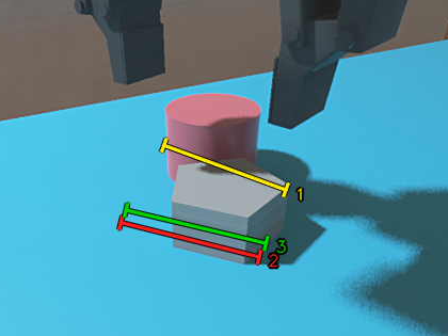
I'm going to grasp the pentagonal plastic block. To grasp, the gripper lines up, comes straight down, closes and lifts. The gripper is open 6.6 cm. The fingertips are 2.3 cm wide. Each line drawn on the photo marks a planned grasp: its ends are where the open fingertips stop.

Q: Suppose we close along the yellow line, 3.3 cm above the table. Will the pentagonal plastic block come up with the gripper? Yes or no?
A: No
